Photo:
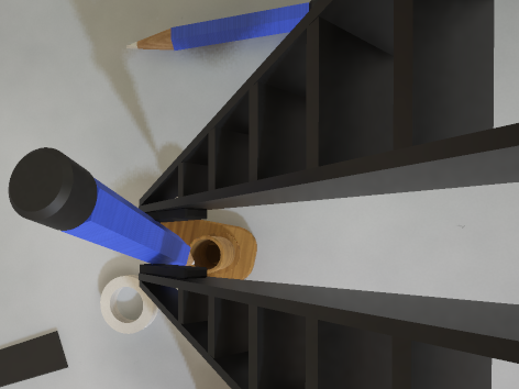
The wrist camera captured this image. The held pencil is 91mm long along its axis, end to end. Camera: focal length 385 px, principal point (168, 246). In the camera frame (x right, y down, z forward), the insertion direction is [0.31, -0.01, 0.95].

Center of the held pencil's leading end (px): (193, 263)
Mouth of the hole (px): (205, 254)
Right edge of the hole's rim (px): (220, 254)

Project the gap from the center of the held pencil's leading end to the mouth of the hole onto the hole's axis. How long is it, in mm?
Hard to tell from nearly end-on: probably 0 to 12 mm. A side view would help.
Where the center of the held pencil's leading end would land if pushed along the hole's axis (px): (195, 262)
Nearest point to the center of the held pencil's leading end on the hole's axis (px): (203, 254)
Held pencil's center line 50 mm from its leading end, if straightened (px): (141, 273)

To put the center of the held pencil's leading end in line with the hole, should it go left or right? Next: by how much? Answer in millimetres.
Right, 3.7 mm

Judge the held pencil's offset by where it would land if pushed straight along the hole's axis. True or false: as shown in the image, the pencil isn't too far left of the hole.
False

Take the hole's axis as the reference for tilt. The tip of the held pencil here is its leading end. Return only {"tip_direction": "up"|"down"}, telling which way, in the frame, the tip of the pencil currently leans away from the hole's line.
{"tip_direction": "down"}

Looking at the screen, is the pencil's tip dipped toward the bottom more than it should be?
Yes

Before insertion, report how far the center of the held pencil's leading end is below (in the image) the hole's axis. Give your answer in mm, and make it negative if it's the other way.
3.0

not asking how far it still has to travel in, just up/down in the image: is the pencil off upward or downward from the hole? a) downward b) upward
a
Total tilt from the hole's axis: 10 degrees
